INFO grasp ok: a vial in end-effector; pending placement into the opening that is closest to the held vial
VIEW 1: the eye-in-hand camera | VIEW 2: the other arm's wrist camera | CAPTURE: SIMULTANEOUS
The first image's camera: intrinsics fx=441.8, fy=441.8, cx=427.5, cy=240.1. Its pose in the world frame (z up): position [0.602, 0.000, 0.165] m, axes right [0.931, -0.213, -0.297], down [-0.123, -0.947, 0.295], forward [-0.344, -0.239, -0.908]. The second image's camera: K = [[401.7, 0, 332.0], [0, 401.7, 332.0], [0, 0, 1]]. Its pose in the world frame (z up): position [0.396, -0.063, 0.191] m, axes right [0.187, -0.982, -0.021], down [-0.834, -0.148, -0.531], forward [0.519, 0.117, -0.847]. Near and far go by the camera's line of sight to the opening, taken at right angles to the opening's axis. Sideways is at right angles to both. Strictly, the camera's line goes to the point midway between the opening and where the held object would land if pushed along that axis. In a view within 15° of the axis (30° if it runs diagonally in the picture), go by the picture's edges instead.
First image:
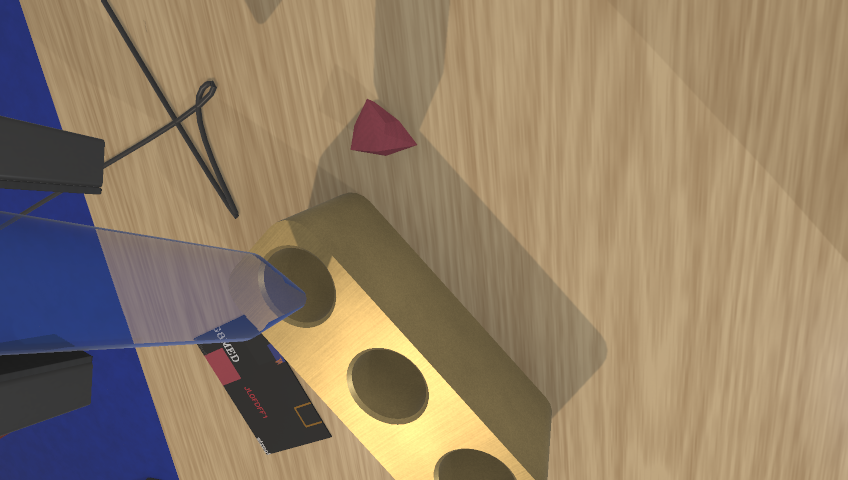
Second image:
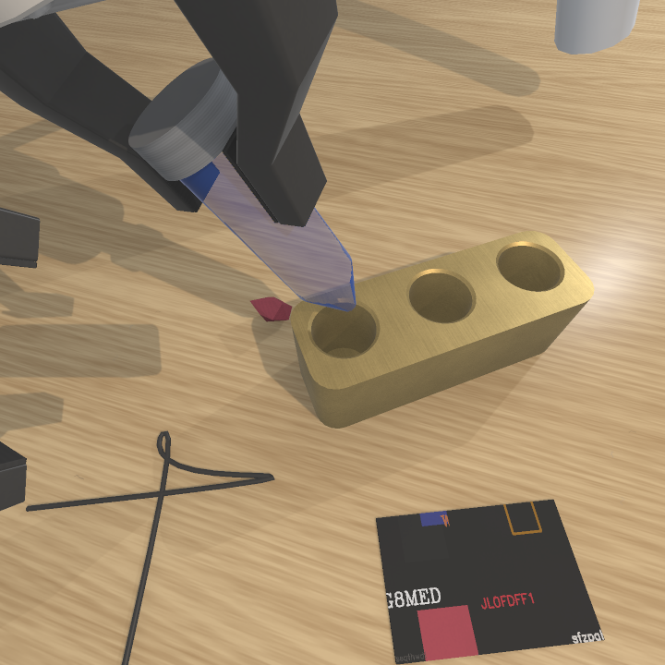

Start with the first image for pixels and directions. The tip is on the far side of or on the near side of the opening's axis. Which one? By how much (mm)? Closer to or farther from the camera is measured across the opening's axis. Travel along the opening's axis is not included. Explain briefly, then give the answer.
The first image: tip at [298, 299], opening at [296, 287]
The second image: tip at [349, 305], opening at [343, 326]
Let g be the gap along the axis, d the offset away from the first image's camera, and s the offset downward in the first image
s ≈ 4.0 mm
In the first image it looks 1.5 mm out along the axis: 0.66 g + 0.75 d - 0.01 s = 1.5
In the second image it looks 9.9 mm out along the axis: 0.54 g - 0.81 d + 0.21 s = 9.9
Solving: g = 8.6 mm, d = -5.5 mm
So: near side, 5.5 mm
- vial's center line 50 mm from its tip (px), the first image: [162, 291]
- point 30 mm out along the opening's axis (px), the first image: [242, 324]
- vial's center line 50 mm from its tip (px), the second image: [287, 234]
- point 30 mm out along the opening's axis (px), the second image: [343, 286]
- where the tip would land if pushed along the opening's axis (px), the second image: [349, 315]
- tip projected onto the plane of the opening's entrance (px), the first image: [311, 289]
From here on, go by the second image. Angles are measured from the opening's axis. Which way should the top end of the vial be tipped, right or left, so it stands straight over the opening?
It should be tipped right.
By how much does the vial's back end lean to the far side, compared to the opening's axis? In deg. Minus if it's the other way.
-1
